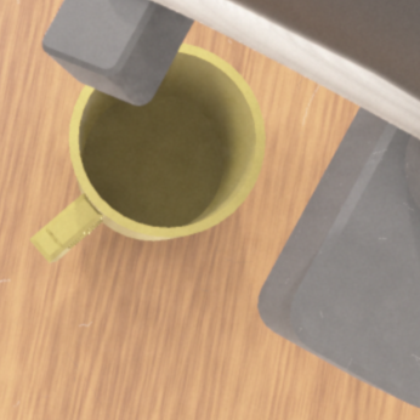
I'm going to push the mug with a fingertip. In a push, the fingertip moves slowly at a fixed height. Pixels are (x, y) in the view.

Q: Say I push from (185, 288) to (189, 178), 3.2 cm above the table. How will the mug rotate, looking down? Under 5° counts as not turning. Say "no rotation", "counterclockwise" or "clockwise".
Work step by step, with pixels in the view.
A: In the view, it goes mostly up.
The center of mass is at (147, 163).
The push's line passes right of the center of mass.
Pushing up, right of the center of mass, turns it counterclockwise.
Answer: counterclockwise
